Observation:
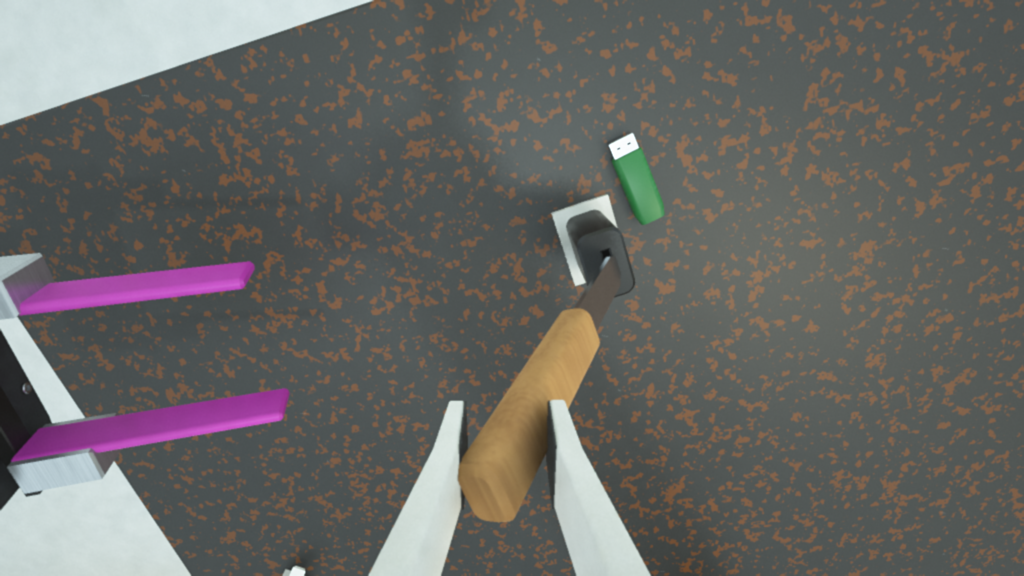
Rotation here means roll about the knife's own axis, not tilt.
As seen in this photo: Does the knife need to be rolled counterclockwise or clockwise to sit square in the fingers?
Clockwise
